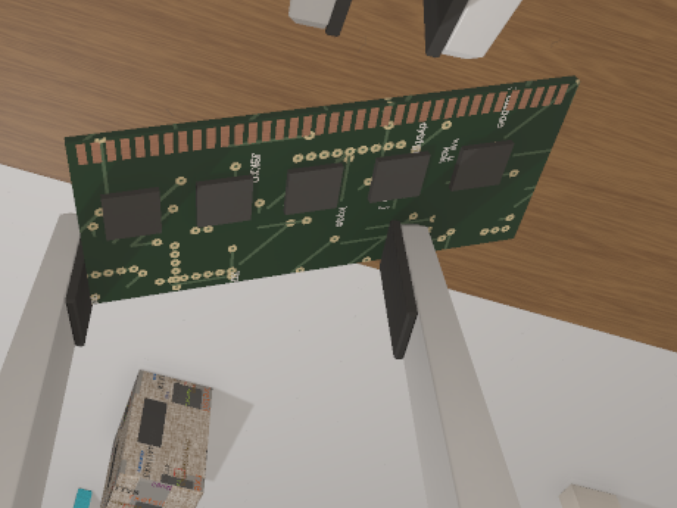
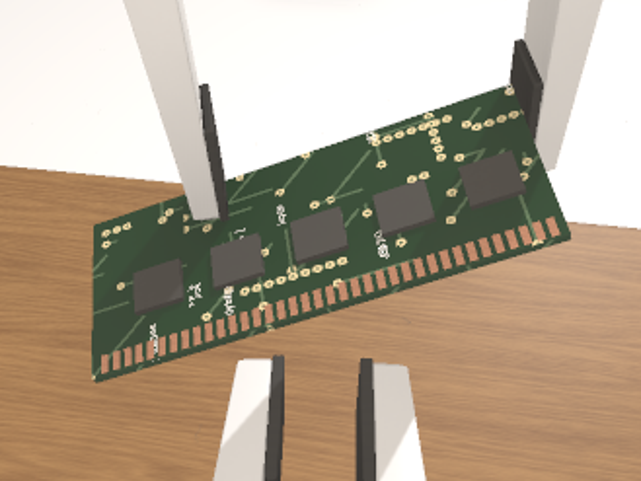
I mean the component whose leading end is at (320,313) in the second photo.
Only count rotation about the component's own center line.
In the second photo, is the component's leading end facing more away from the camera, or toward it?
Toward
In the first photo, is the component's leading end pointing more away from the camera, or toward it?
Toward
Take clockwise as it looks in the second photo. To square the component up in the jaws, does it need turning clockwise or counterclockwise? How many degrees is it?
14° clockwise
